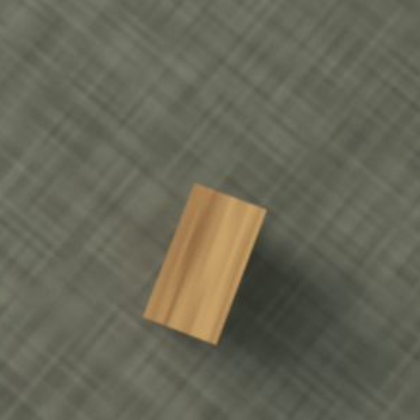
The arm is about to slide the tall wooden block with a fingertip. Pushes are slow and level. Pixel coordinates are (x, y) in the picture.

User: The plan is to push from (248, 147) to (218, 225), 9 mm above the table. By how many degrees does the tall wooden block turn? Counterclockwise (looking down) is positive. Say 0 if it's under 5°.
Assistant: 0
